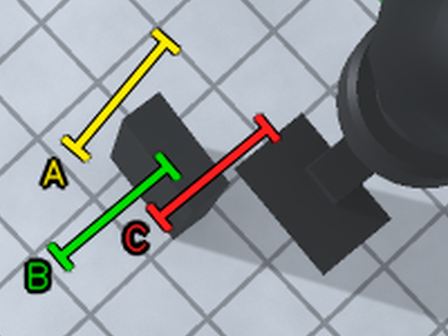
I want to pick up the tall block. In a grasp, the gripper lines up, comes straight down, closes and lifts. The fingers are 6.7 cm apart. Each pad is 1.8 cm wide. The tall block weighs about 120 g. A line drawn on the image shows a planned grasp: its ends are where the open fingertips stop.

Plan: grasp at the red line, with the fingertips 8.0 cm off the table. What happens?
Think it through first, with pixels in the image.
Open fingertips: (159, 217) and (267, 128)
Way in: clear.
The fingers overlap it by 3.7 cm from their tips.
Width at the pads: 2.5 cm
Once gripped, the pads press on it head-on.
Weight: about 120 g
Center of mass: (166, 169), 1.7 cm horizontally from the middle of where it's gripped
The pads can hold that.
Answer: It's held firmly, and lifts cleanly.
